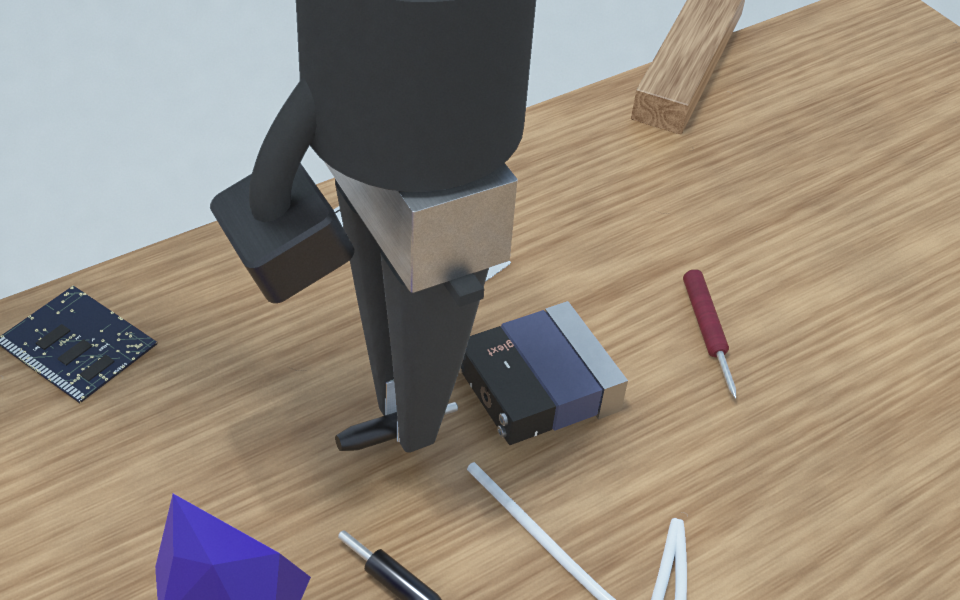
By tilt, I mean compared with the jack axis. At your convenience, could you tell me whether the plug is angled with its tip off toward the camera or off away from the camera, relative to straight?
Away
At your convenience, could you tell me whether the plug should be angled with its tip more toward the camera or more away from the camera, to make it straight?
Toward
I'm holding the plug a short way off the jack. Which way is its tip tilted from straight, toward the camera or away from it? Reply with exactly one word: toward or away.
away
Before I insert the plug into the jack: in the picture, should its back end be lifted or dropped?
Dropped
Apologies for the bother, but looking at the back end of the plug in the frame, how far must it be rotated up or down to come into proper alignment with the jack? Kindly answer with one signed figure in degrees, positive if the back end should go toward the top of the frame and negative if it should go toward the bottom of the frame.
-2°
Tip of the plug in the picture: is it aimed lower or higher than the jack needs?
lower
